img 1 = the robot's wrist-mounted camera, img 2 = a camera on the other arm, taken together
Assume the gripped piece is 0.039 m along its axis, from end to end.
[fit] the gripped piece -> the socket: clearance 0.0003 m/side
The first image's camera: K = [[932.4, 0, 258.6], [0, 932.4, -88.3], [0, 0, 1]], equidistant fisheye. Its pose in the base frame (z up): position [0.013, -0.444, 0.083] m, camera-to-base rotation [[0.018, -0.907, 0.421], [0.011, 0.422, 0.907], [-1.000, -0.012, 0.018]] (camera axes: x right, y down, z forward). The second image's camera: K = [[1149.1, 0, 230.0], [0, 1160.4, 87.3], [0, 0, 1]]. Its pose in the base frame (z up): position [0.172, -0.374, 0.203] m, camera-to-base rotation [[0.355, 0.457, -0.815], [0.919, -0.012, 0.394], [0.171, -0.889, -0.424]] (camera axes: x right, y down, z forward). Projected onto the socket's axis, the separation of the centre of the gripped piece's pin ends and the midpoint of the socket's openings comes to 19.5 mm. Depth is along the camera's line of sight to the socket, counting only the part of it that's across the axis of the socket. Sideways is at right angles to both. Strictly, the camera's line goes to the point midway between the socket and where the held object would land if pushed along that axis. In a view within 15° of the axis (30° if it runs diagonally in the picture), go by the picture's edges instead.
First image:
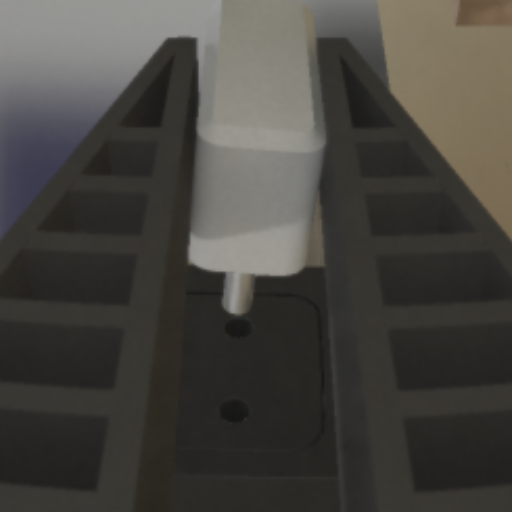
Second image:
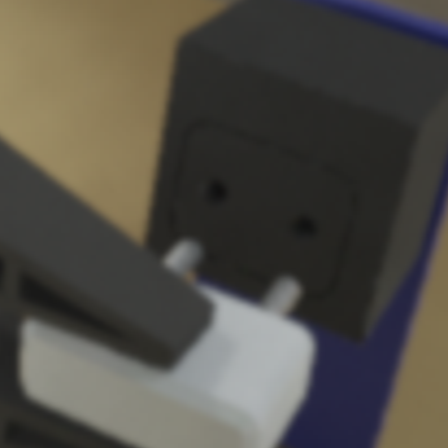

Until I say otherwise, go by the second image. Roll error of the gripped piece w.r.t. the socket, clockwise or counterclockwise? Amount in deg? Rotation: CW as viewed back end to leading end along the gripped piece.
1° counterclockwise

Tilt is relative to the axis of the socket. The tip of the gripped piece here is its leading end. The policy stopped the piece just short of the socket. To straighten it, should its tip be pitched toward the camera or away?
Its tip should be pitched away from the camera.

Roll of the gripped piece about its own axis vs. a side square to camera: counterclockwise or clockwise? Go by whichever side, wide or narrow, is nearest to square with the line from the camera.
Counterclockwise

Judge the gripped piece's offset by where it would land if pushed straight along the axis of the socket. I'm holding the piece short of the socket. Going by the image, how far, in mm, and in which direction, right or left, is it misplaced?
5 mm, right

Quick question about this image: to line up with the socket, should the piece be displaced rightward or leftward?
It should be displaced leftward.

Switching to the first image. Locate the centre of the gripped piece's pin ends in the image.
(237, 265)

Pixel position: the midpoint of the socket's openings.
(236, 366)

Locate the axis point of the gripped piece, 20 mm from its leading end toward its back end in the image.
(249, 166)

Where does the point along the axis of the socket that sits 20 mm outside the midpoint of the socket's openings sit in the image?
(235, 284)

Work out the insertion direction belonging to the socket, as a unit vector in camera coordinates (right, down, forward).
[0.00, 0.93, 0.37]

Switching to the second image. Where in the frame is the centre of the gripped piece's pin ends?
(239, 268)

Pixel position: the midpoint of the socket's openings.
(258, 210)

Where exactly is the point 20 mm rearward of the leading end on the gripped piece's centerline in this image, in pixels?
(188, 334)

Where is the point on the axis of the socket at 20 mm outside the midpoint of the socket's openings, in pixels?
(213, 257)

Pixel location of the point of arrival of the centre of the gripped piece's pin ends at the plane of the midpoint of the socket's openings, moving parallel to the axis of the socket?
(282, 221)

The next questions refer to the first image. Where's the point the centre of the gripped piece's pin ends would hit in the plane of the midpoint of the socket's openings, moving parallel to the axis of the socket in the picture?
(238, 345)
